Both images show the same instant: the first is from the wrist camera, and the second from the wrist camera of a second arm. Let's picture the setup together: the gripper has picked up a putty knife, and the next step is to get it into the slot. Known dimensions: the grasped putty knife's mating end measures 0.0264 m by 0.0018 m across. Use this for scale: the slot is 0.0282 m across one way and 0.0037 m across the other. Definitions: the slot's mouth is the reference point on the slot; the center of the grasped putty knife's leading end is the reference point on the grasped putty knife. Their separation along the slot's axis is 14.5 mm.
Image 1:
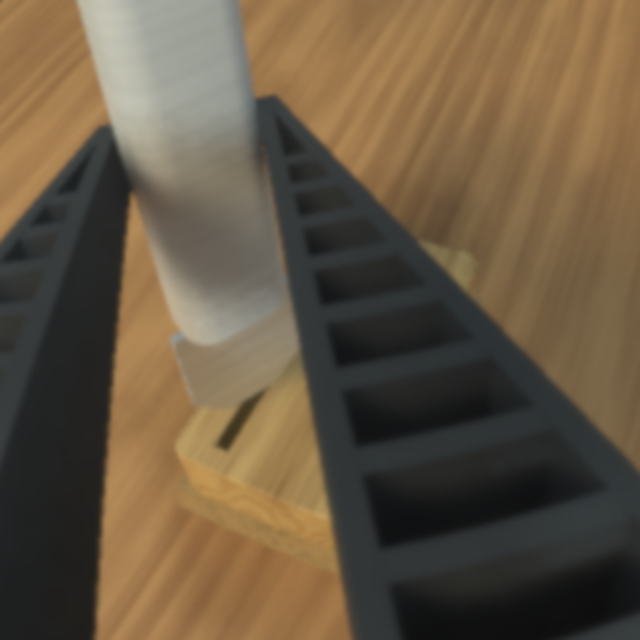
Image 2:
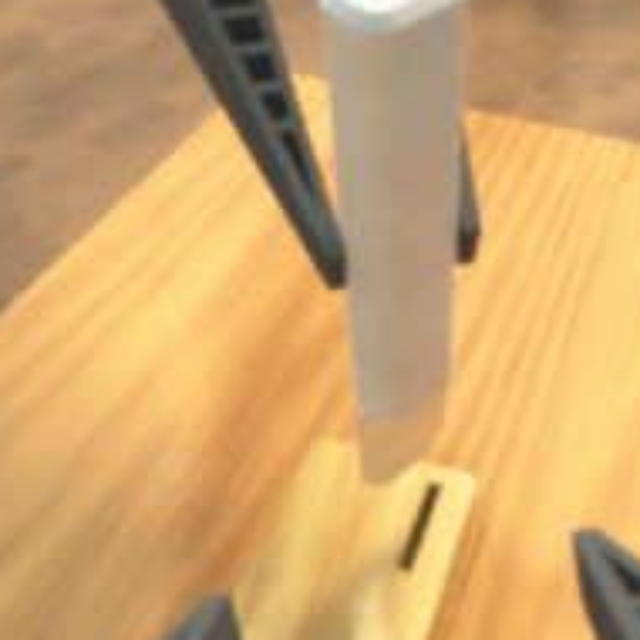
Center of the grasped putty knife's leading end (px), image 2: [404, 470]
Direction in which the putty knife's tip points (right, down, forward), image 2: [-0.05, 0.57, 0.82]
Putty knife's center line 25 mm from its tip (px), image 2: [403, 405]

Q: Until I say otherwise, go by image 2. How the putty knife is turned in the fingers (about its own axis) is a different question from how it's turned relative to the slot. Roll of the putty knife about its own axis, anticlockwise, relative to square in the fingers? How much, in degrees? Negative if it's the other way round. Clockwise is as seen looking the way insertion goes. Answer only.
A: 27

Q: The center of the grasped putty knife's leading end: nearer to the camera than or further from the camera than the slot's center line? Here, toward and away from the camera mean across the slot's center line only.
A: Further

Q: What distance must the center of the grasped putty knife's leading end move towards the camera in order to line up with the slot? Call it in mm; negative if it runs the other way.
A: 6.5
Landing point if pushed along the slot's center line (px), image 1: [260, 425]
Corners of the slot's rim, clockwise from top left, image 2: [428, 482], [441, 485], [410, 571], [396, 567]
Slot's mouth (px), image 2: [420, 525]
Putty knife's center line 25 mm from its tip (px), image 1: [234, 326]

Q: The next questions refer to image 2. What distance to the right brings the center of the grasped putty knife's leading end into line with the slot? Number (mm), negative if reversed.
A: 3.8

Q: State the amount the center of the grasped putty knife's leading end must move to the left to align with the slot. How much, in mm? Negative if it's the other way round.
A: -3.8
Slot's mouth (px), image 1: [250, 400]
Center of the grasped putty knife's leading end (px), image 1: [251, 394]

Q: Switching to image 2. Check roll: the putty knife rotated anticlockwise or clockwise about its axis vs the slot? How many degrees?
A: 29° clockwise
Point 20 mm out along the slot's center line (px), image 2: [420, 477]
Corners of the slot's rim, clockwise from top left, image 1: [270, 355], [283, 359], [227, 449], [214, 443]

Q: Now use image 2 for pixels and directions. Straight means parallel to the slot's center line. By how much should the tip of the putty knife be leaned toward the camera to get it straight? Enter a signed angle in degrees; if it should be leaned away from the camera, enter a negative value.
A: 2°

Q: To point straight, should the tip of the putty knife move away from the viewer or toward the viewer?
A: toward
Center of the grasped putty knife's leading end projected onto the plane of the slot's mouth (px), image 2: [405, 505]
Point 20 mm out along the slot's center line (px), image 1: [237, 355]

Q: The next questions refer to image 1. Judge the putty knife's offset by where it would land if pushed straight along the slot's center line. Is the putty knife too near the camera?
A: Yes

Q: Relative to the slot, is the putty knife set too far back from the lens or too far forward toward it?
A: Too far forward toward the lens, 7.4 mm.
